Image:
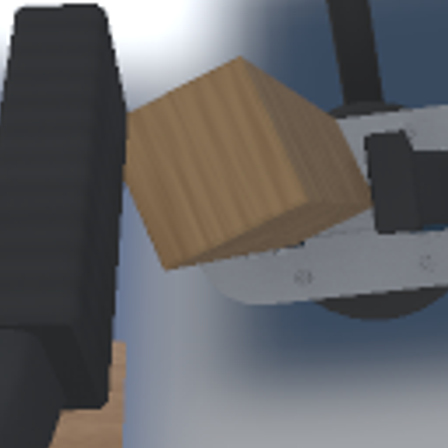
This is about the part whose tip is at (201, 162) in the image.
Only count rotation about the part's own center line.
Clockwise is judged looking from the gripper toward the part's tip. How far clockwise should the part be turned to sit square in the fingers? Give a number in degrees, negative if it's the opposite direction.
-19
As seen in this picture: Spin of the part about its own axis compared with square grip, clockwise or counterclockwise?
Counterclockwise
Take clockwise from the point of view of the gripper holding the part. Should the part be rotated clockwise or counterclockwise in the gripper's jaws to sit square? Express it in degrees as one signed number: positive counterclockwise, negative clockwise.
+19
